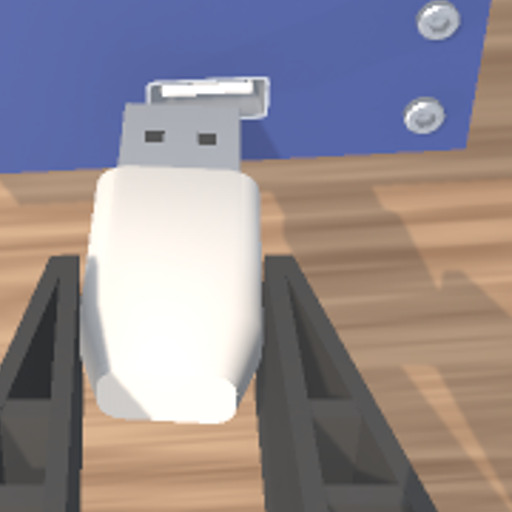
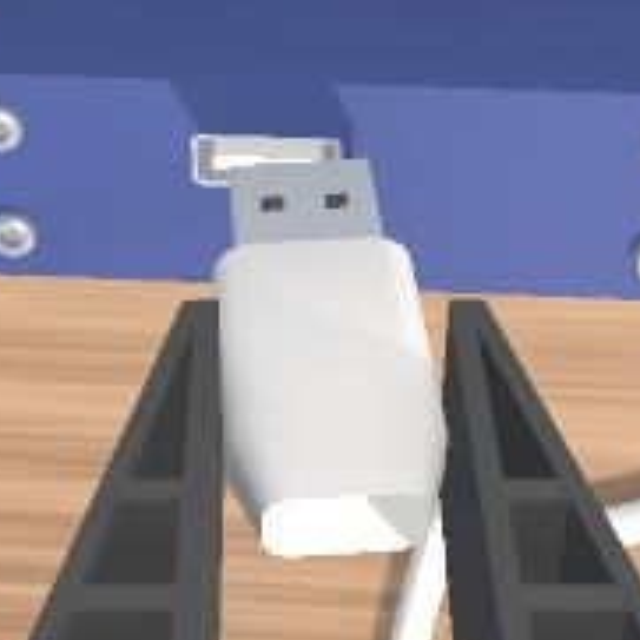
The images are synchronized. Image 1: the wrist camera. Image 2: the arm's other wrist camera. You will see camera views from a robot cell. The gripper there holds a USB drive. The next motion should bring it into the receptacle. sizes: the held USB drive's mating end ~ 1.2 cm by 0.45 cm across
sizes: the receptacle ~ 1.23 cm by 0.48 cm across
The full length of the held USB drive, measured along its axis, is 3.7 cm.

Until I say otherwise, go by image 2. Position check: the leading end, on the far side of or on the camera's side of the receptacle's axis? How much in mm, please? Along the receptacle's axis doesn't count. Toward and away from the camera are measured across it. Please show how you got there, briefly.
Image 2: leading end at (298, 180), receptacle at (266, 162)
Image 1: leading end at (182, 120), receptacle at (207, 100)
Let g be the gap along the axis, d the offset away from image 2's camera, and s the offset to the right in image 2
s ≈ 3.0 mm
In image 2 it looks 1.2 mm out along the axis: 0.63 g + 0.78 d - 0.01 s = 1.2
In image 1 it looks 1.6 mm out along the axis: 0.61 g - 0.76 d - 0.22 s = 1.6
Solving: g = 2.8 mm, d = -0.7 mm
=> 0.7 mm to the camera's side
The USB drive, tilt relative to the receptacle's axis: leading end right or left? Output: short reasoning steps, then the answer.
Leading end at (298, 180)
30 mm back along its center line: (335, 448)
If it were straight, that would be at (274, 449)
The difference has a component of 59.9 px right
At about 14.16 px/mm, that's 59.9 / 14.16 = 4.2 mm
Its back end leans asin(4.2 / 30) = 8° that way, so its leading end points left
=> Left
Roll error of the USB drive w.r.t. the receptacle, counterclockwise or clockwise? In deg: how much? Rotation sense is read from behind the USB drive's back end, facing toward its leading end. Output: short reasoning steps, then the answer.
Across its leading end, its midline runs from (229, 183) to (367, 176)
Matched to the receptacle, that would run from (229, 183) to (367, 176)
So it's rolled about 0°
=> 0 degrees
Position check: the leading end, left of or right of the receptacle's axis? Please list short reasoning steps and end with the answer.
Leading end at (298, 180), receptacle at (266, 162)
Gap along the axis ≈ 2.8 mm
Pushed straight in, it lands at (300, 159)
Its miss has a component of 33.6 px right
Scale that way ≈ 11.38 px/mm
Offset = 33.6 / 11.38 = 3.0 mm
=> Right
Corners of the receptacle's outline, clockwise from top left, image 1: (150, 84), (265, 79), (263, 115), (150, 121)
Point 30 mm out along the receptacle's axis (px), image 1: (249, 304)
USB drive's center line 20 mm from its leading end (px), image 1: (174, 253)
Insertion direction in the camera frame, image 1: [-0.06, -0.56, 0.83]
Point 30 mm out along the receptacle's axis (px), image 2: (236, 421)
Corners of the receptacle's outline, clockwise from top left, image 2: (195, 138), (336, 142), (336, 185), (198, 180)
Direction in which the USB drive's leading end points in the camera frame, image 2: [-0.06, -0.55, 0.83]
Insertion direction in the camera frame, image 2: [0.08, -0.56, 0.83]
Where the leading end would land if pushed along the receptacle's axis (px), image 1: (179, 104)
